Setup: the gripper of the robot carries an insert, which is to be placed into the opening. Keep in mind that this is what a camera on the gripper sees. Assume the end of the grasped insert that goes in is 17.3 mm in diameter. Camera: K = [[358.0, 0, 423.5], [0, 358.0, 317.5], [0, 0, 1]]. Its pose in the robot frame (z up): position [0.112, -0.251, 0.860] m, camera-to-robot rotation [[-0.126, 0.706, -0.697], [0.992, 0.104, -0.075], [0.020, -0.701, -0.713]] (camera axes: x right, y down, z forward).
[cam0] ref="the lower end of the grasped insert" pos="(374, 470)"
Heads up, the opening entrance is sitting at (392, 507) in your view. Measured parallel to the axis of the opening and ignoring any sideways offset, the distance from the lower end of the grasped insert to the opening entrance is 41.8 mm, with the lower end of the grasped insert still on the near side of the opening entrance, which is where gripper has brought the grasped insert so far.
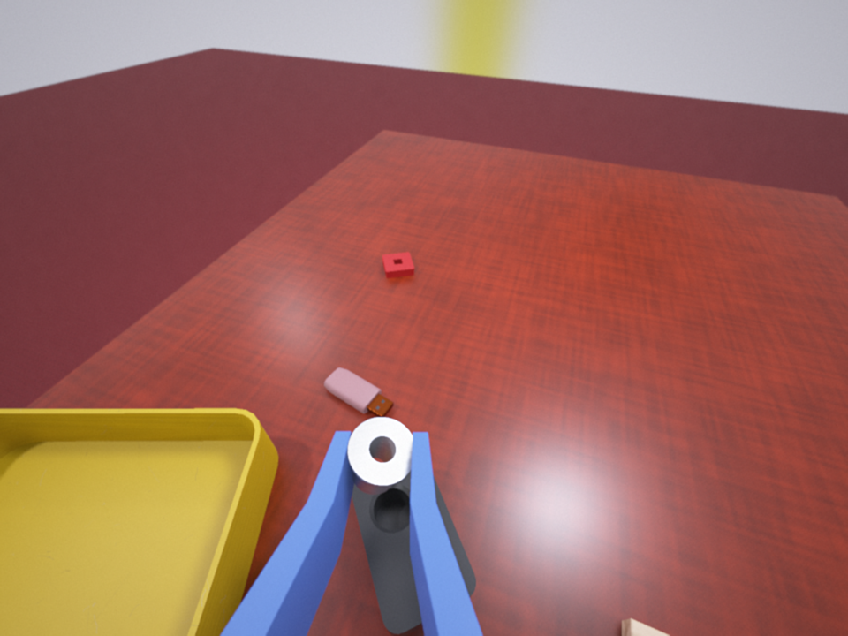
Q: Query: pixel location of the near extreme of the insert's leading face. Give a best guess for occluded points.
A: (377, 494)
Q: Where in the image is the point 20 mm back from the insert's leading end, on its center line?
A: (382, 449)
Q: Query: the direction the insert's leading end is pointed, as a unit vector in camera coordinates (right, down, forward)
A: [-0.24, 0.67, 0.70]
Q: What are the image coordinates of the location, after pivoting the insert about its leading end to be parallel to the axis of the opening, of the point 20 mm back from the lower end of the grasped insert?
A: (369, 447)
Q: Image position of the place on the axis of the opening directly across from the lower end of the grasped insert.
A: (387, 471)
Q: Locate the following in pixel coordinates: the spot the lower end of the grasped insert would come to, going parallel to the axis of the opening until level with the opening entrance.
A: (381, 506)
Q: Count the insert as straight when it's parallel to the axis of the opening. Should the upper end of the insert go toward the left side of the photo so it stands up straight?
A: Yes
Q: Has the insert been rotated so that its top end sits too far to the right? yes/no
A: yes
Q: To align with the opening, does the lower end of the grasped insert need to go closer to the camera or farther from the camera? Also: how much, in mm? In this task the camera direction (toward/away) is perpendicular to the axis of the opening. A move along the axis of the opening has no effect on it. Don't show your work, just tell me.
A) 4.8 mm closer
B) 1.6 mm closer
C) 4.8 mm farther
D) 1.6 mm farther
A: B
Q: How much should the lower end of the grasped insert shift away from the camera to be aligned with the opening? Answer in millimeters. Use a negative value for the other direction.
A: -1.6
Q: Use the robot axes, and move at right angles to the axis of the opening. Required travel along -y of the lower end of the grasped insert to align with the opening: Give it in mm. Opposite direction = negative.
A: -5.3
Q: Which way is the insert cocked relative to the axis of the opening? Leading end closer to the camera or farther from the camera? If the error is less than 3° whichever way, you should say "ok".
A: Farther
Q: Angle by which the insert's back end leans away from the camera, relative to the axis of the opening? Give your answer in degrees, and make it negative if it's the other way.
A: -4
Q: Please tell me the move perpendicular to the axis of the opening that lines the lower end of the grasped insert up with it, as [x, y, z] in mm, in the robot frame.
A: [-0.3, 5.3, 0.0]
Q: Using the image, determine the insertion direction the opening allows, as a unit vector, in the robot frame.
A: [0.00, 0.00, -1.00]
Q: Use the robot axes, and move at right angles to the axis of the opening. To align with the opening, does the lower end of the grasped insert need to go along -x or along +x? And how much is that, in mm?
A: -x, 0.3 mm
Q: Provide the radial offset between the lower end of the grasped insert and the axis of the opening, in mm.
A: 5.3 mm
